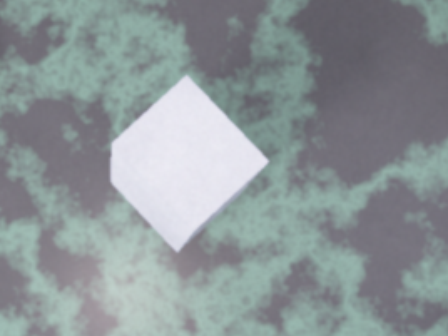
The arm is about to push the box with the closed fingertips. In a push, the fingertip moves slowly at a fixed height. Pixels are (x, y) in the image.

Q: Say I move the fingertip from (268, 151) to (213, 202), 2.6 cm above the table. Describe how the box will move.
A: It slides, and turns clockwise by about 25° (seen from above).
